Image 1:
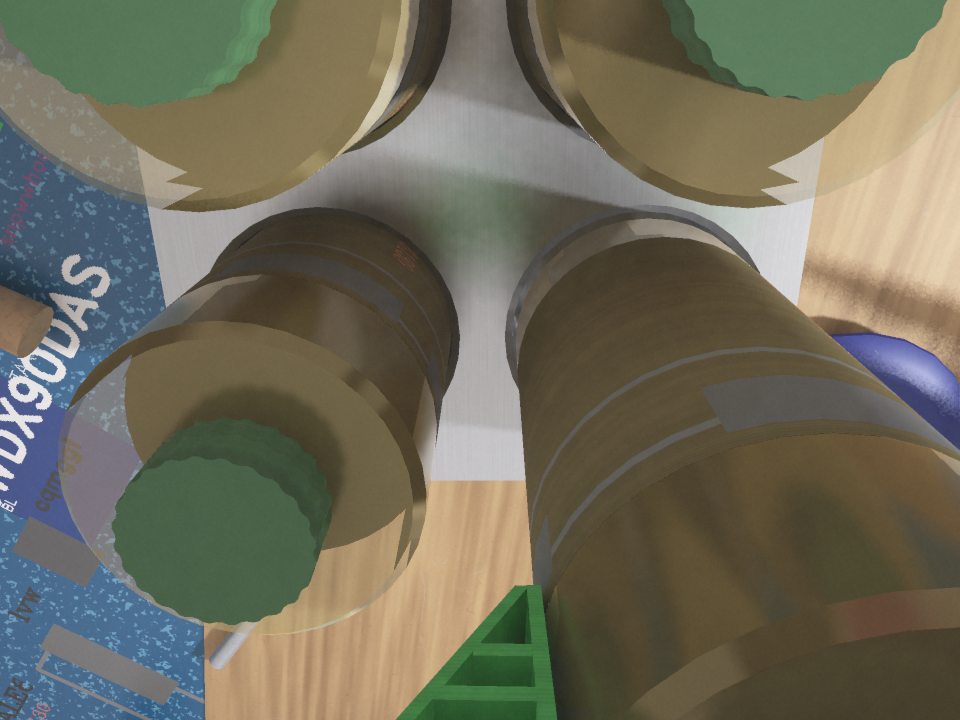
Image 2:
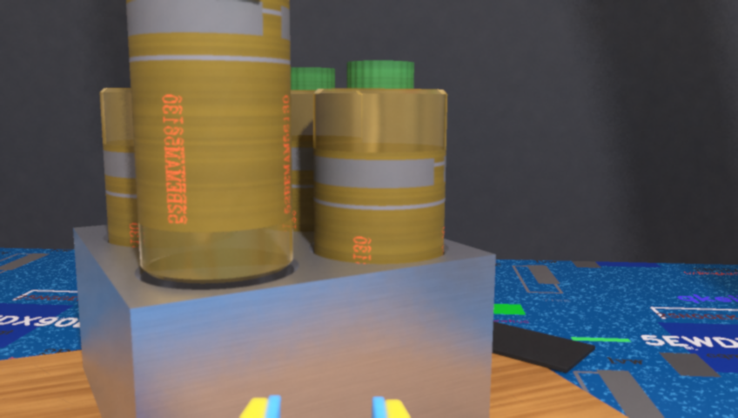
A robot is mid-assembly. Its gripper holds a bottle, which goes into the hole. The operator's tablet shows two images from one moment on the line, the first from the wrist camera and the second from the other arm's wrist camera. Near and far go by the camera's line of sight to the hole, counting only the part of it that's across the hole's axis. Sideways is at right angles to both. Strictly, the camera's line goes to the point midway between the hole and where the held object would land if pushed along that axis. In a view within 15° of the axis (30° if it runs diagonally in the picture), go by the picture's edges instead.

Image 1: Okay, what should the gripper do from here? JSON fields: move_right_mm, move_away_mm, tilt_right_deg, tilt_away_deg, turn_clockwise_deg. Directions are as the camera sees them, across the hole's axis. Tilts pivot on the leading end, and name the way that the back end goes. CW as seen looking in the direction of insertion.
{"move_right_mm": -0.1, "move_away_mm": -0.1, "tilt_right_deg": 0, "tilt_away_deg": 0, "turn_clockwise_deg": 0}

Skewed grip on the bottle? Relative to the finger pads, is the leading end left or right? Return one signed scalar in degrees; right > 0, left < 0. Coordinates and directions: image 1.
-0.1
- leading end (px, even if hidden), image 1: (637, 338)
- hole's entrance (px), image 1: (636, 336)
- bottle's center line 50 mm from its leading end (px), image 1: (684, 435)
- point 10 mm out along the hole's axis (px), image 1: (643, 351)
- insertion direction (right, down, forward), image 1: [0.02, -0.39, 0.92]
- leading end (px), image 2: (218, 263)
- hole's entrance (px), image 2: (219, 266)
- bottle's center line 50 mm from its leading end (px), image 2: (214, 142)
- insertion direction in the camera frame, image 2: [-0.01, 0.99, 0.17]
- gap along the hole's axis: 1.3 mm
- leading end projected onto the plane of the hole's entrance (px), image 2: (219, 266)
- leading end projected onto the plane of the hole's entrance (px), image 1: (636, 336)

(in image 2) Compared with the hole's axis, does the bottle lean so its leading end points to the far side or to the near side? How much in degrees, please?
far side, 0.1°
